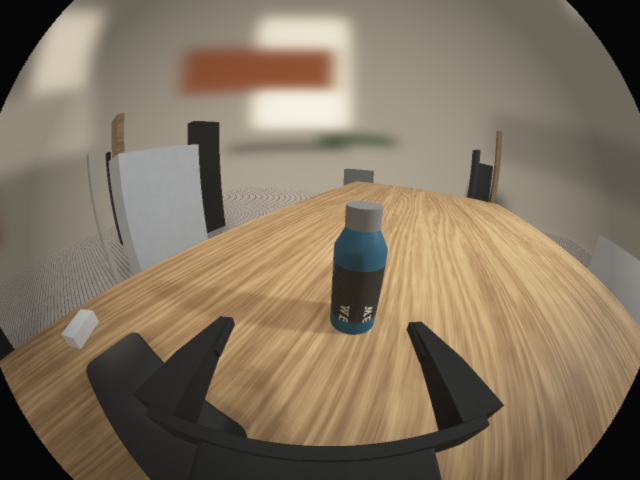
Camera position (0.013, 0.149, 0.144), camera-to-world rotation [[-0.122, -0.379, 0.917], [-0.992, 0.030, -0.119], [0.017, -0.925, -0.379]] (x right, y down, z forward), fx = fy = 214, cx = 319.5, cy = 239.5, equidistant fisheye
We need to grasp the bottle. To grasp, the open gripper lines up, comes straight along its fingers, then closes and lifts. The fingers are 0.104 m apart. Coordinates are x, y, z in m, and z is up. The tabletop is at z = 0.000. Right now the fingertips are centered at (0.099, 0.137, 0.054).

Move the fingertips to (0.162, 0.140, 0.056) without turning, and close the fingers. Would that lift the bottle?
No.

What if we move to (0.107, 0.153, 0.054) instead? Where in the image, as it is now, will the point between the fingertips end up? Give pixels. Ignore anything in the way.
(291, 320)

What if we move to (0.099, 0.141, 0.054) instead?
(313, 328)

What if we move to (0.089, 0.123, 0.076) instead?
(352, 309)

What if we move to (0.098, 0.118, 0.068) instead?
(356, 307)

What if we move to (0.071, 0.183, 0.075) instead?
(219, 342)

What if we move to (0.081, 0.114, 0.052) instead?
(367, 350)

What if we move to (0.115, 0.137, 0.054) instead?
(317, 310)

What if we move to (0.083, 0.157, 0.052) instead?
(285, 355)
